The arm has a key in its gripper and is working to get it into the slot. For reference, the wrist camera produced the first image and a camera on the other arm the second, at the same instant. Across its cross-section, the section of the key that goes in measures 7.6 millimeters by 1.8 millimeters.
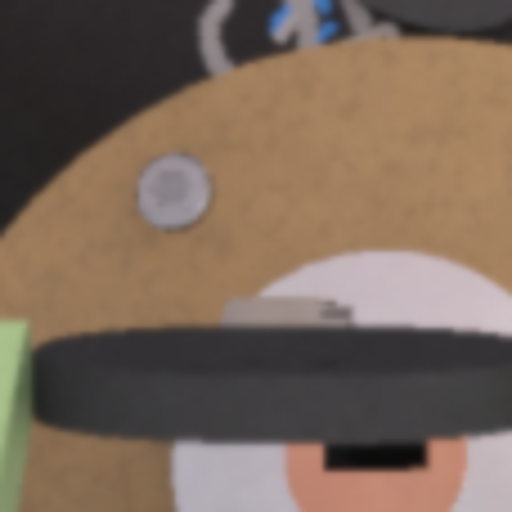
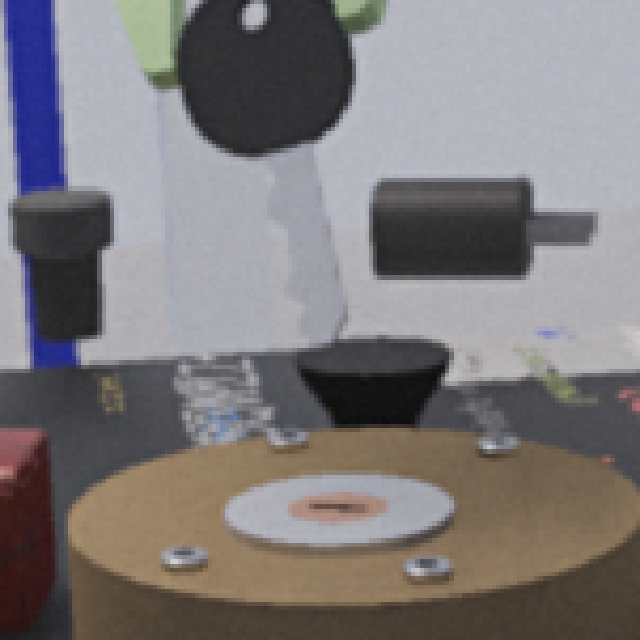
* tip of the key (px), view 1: (289, 310)
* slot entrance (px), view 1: (375, 457)
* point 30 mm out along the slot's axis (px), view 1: (270, 388)
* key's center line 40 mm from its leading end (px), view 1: (289, 383)
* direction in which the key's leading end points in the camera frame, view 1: [0.00, 0.01, 1.00]
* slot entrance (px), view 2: (338, 507)
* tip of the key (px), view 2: (324, 344)
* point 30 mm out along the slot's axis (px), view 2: (329, 290)
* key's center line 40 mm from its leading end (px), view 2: (261, 48)
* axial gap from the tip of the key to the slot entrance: 24.2 mm
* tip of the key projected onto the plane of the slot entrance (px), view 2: (331, 521)
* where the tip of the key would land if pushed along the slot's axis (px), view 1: (369, 376)
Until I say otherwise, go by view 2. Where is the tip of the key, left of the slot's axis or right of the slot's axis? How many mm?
left, 1.0 mm
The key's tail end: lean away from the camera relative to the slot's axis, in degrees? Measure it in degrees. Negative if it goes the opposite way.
20
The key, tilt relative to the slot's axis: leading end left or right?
right
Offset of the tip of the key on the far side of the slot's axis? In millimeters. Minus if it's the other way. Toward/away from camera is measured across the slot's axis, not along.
-5.9
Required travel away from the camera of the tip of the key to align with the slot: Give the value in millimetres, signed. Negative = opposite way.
5.9
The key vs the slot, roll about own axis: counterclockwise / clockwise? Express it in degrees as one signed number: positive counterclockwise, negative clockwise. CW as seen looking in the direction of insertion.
-1
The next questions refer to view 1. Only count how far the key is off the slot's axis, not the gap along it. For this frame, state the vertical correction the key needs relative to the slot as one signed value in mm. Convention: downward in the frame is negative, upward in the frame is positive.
-6.0 mm
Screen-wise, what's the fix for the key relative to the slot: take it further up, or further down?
Take it further down on the screen.
